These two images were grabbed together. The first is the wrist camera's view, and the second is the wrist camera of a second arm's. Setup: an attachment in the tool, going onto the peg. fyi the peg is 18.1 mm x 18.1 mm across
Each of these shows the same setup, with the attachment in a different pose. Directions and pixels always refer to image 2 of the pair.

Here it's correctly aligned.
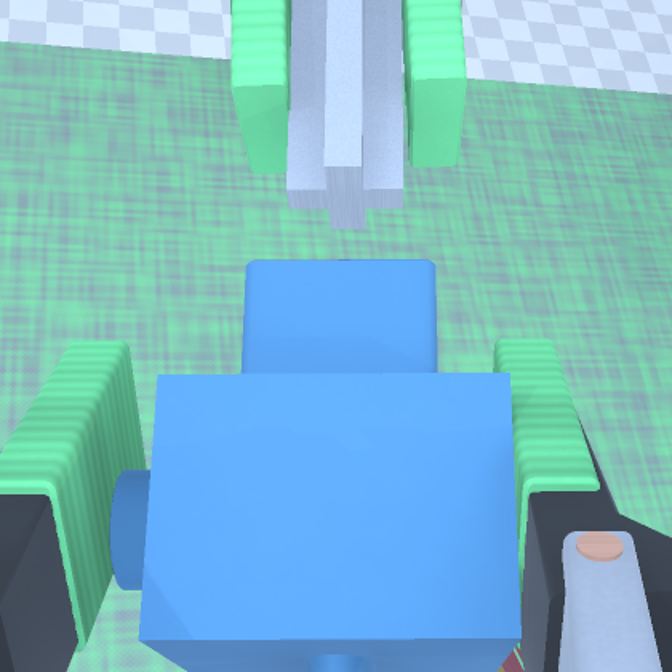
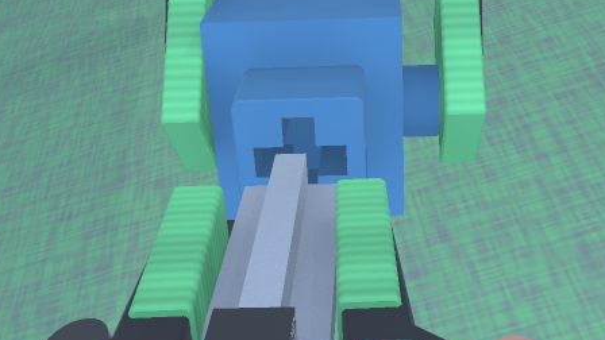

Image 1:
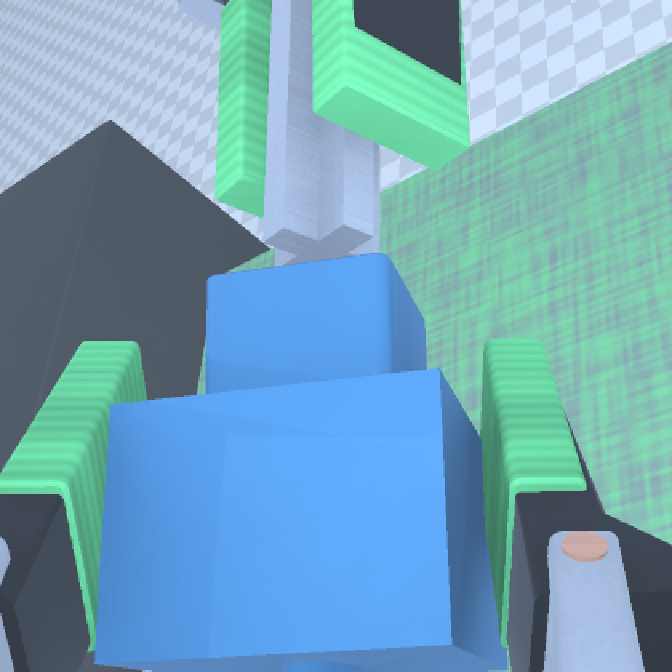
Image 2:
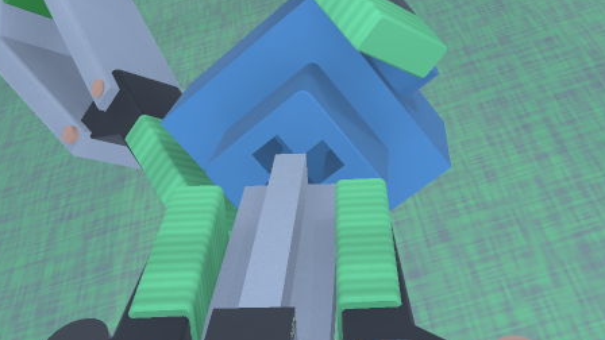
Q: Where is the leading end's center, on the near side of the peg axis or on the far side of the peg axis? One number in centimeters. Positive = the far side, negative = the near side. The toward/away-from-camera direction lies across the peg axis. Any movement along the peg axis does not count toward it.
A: 0.00
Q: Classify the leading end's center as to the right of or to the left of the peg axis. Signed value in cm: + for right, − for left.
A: -0.01
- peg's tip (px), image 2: x=294, y=198
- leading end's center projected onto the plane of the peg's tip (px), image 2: x=293, y=198

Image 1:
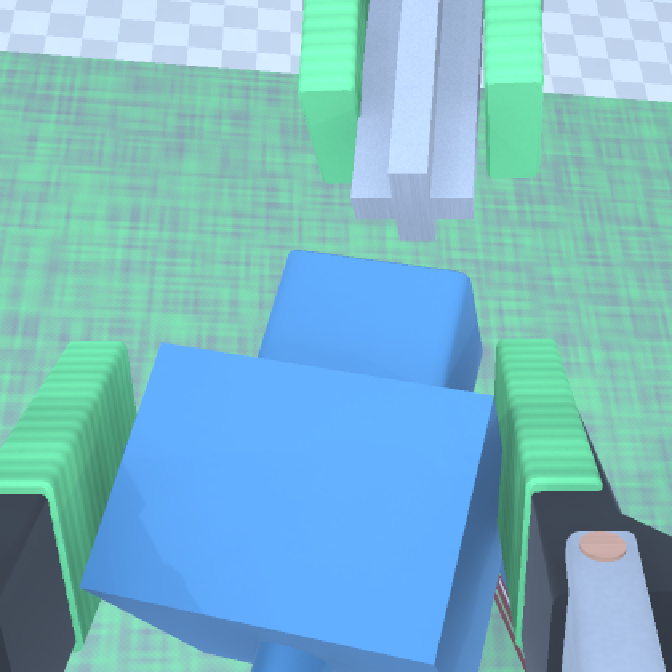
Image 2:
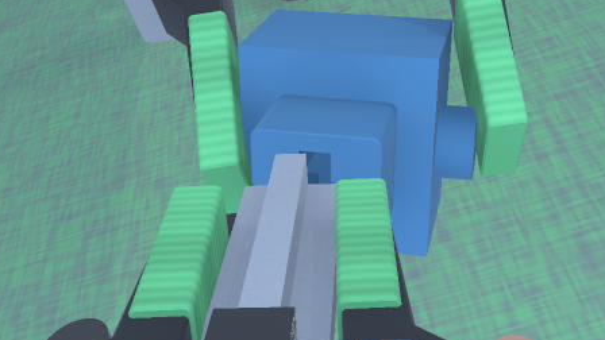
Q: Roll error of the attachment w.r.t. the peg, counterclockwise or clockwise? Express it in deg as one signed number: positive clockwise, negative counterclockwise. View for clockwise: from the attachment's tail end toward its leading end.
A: -3.0
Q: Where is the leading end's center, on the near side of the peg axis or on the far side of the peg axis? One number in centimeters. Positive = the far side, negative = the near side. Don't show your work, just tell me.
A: 0.49
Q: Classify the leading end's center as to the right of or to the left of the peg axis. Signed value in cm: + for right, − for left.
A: 0.40
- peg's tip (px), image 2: x=294, y=198
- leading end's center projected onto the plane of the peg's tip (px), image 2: x=311, y=224
